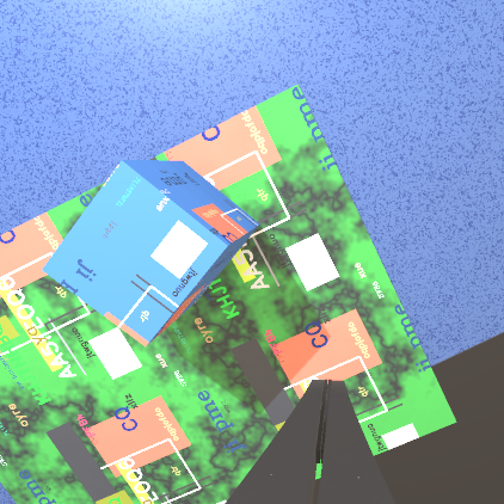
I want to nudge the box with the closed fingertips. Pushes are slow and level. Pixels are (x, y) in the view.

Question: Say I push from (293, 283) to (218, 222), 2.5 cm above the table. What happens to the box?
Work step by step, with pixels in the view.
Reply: In the view, it goes mostly left.
The center of mass is at (166, 243). Projected to the push's height, it's at (176, 239).
The push's line passes above the center of mass.
Pushing left, above the center of mass, turns it counterclockwise.
Answer: It slides, and turns counterclockwise by about 25° (seen from above).
